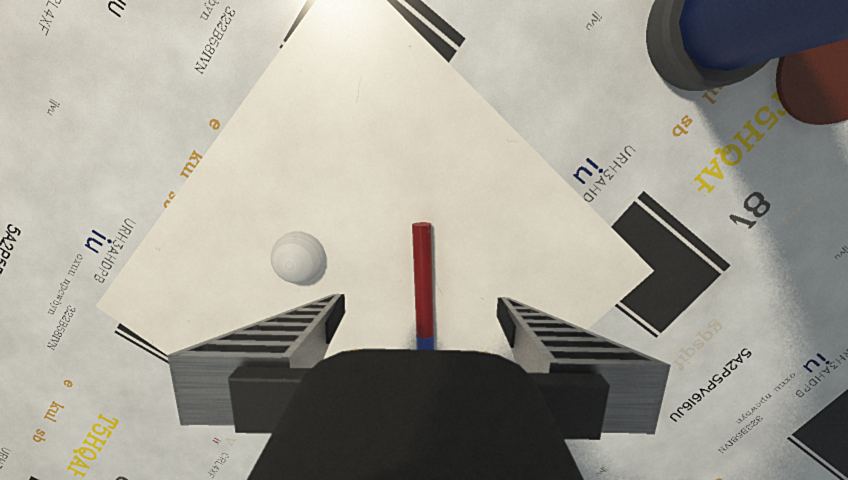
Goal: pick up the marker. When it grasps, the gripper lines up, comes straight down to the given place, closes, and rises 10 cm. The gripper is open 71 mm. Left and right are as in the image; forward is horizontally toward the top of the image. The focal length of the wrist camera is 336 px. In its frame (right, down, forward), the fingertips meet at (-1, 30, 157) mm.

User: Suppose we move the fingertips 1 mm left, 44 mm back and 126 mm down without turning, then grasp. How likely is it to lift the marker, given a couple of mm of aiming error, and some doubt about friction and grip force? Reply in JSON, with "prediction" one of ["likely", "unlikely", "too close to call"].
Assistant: {"prediction": "too close to call"}
